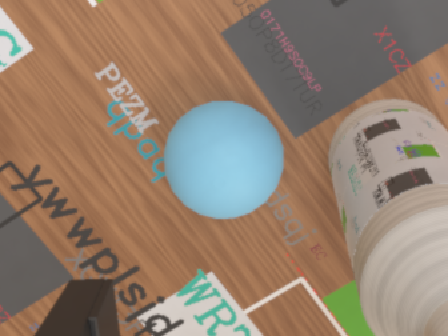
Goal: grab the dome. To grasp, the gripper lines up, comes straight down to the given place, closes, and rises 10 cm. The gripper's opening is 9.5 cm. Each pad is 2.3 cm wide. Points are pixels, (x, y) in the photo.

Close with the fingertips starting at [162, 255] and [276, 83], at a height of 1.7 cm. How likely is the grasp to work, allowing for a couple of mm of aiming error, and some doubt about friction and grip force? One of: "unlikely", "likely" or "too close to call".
unlikely
